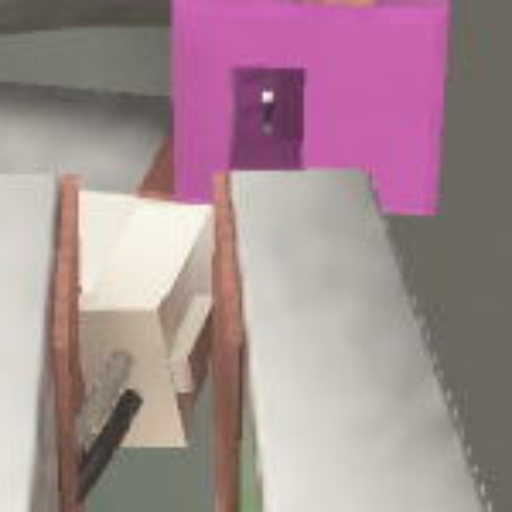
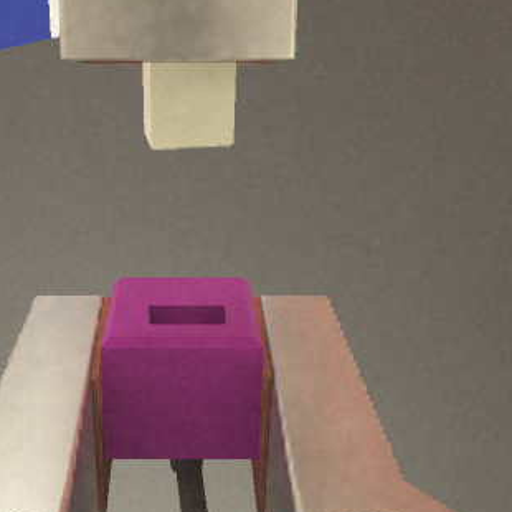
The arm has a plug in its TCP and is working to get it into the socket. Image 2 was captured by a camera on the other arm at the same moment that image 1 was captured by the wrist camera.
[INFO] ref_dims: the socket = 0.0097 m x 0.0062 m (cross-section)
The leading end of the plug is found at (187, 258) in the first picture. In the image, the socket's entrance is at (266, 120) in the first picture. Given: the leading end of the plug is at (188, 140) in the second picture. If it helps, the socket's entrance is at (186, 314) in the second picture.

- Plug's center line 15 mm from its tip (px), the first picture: (129, 375)
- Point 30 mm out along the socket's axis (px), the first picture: (239, 317)
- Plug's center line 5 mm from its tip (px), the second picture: (188, 96)
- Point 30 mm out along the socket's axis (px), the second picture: (187, 66)
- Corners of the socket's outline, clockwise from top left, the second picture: (148, 305), (224, 305), (226, 324), (147, 324)
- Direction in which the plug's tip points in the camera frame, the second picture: [0.00, 0.87, 0.50]
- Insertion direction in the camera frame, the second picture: [0.00, 0.93, 0.36]
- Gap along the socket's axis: 22.6 mm
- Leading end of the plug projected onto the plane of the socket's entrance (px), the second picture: (187, 328)
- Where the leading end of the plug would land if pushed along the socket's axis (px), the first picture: (214, 119)

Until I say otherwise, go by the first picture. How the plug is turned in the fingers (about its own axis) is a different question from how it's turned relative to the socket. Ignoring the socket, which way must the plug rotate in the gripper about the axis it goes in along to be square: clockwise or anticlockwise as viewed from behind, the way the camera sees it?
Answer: clockwise

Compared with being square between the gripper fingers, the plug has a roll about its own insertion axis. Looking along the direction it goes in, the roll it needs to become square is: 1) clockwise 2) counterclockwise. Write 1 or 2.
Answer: 1

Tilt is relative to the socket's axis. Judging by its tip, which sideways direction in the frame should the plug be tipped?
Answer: Left

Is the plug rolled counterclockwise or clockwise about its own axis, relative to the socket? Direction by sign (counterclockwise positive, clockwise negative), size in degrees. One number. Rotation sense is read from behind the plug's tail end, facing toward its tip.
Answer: +10.2

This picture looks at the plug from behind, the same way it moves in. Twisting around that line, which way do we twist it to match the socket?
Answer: Clockwise.

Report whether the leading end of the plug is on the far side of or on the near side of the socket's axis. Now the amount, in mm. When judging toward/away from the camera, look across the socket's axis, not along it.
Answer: Far side, 0.7 mm

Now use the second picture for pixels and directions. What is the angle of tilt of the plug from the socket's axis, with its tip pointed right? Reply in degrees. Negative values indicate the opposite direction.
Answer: -0.1
